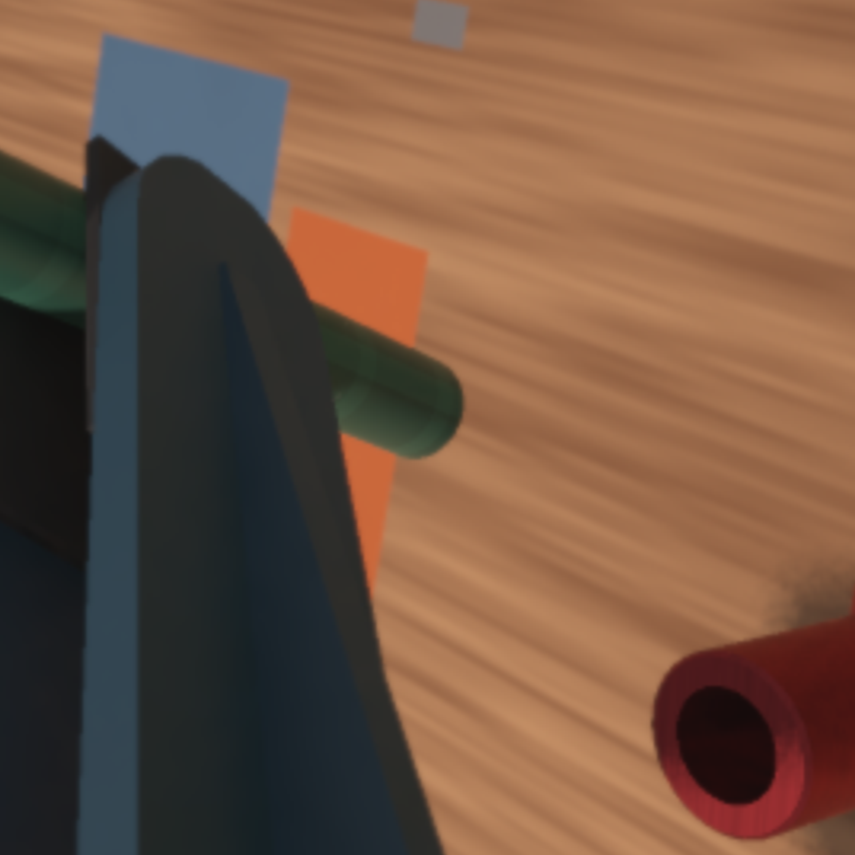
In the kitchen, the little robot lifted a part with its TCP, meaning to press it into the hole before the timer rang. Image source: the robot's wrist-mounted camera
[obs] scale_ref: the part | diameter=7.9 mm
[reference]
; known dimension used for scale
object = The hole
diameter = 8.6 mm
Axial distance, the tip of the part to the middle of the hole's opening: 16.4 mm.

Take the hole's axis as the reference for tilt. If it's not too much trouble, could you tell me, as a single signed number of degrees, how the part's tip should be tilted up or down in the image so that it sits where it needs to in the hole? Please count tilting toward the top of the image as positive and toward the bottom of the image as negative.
+14.2°

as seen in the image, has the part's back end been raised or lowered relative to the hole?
it's been raised.

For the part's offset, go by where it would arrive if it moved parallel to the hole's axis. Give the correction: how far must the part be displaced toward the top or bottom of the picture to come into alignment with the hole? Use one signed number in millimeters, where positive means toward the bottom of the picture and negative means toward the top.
+28.0 mm

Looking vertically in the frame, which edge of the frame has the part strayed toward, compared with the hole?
The top edge

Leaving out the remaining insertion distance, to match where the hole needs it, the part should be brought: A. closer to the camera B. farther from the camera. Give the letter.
A

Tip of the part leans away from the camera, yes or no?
Yes
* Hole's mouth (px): (725, 745)
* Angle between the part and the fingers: 74.7°
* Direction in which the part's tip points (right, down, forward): [0.66, 0.33, 0.68]
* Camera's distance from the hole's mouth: 15.2 cm
